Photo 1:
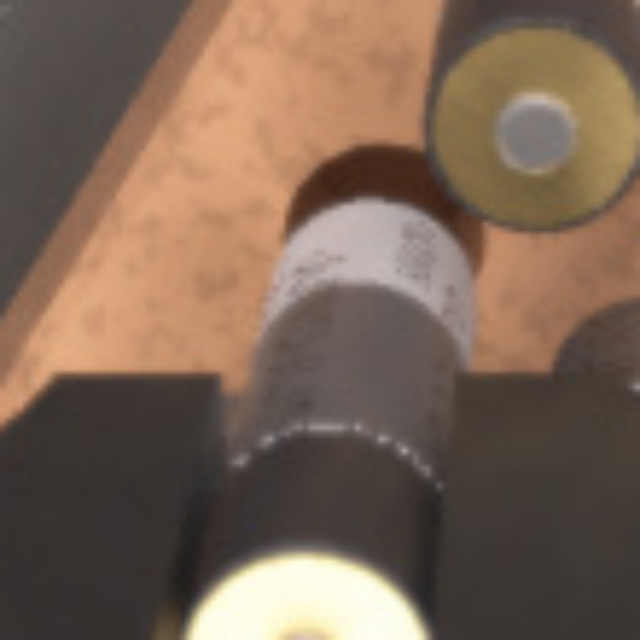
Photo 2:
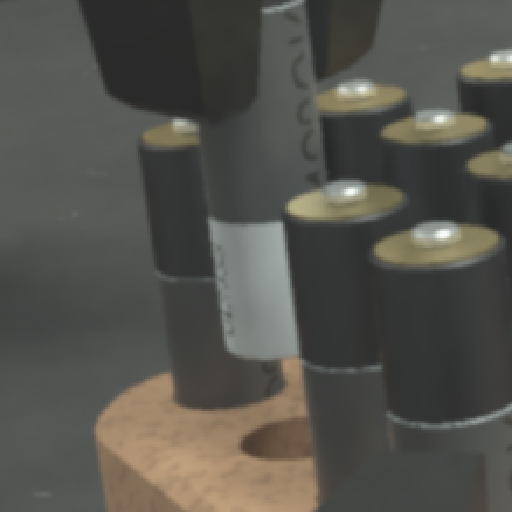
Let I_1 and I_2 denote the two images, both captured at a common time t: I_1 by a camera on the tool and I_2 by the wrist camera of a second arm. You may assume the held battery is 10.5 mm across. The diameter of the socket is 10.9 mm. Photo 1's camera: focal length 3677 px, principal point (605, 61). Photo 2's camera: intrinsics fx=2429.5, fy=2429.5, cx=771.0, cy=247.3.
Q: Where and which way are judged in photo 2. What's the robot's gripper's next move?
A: It's lined up and straight, so guide it straight in.
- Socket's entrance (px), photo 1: (384, 240)
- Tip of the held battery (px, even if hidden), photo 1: (373, 296)
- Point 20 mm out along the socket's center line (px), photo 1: (360, 373)
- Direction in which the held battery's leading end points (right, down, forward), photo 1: [0.00, -0.28, 0.96]
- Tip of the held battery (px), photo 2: (286, 342)
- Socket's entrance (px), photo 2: (300, 437)
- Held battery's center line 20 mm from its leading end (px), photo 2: (258, 126)
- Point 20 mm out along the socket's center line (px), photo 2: (272, 227)
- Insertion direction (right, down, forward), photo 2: [0.06, 0.95, 0.30]
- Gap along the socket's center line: 0.9 cm
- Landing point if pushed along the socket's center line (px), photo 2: (299, 437)
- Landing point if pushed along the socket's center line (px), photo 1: (384, 238)

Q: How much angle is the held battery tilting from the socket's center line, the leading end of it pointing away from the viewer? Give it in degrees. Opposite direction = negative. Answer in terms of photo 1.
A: 0
